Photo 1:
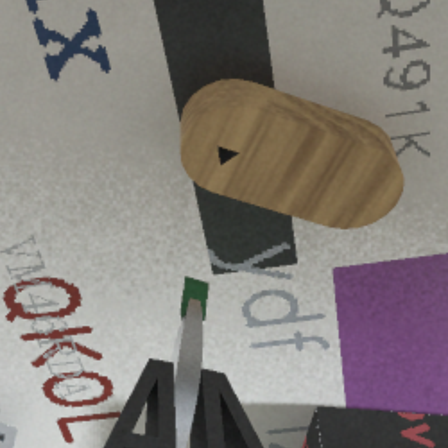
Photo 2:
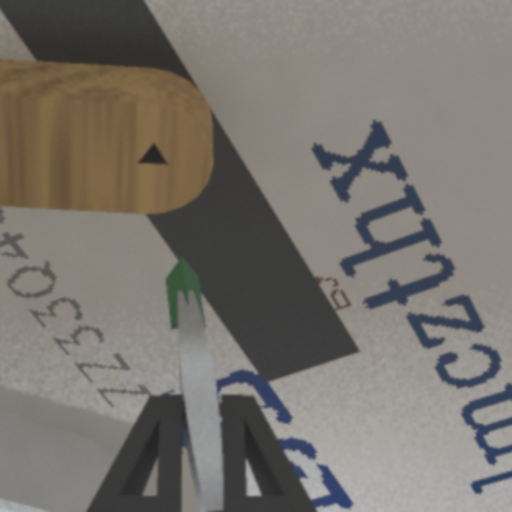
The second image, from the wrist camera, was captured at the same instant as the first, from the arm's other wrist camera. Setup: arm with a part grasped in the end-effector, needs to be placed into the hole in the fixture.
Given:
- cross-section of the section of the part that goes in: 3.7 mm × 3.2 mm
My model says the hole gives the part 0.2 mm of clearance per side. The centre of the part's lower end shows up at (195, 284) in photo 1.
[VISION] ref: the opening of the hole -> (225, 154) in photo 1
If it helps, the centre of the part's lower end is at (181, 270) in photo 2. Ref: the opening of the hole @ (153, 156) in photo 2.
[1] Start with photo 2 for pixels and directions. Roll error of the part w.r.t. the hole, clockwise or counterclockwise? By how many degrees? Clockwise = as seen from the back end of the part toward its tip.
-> counterclockwise, 4°
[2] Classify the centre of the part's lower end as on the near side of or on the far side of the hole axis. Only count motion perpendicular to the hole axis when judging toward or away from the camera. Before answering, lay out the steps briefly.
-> Photo 2: tip at (181, 270), hole at (153, 156)
Photo 1: tip at (195, 284), hole at (225, 154)
Let g be the gap along the axis, d the offset away from photo 2's camera, and s the offset to the right in photo 2
s ≈ 3.9 mm
In photo 2 it looks 12.3 mm out along the axis: 0.61 g + 0.79 d - 0.02 s = 12.3
In photo 1 it looks 18.4 mm out along the axis: 0.58 g - 0.74 d - 0.34 s = 18.4
Solving: g = 27.2 mm, d = -5.3 mm
Answer: near side
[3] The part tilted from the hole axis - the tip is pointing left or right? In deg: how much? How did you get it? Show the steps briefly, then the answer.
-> Tip at (181, 270)
30 mm back along its center line: (212, 505)
If it were straight, that would be at (176, 505)
The difference has a component of 35.8 px right
At about 11.35 px/mm, that's 35.8 / 11.35 = 3.2 mm
Its back end leans asin(3.2 / 30) = 6° that way, so its tip points left
Answer: left, 6°
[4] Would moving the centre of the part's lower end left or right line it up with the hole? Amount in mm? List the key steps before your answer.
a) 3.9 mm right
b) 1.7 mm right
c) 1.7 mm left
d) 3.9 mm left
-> Tip at (181, 270), hole at (153, 156)
Gap along the axis ≈ 27.1 mm
Pushed straight in, it lands at (184, 125)
Its miss has a component of 30.1 px right
Scale that way ≈ 7.65 px/mm
Offset = 30.1 / 7.65 = 3.9 mm
Answer: d
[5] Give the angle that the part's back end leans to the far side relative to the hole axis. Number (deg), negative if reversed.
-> 0
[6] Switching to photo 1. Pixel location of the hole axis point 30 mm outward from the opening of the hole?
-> (234, 279)
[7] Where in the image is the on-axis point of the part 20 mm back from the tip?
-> (181, 391)
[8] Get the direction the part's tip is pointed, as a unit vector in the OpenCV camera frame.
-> [0.10, -0.57, 0.82]
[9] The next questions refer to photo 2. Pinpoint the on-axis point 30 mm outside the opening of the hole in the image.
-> (143, 321)
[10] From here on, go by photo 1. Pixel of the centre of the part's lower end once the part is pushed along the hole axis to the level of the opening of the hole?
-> (193, 172)
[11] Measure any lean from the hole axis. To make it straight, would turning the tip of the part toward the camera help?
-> Yes
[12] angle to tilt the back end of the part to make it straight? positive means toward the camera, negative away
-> -2°
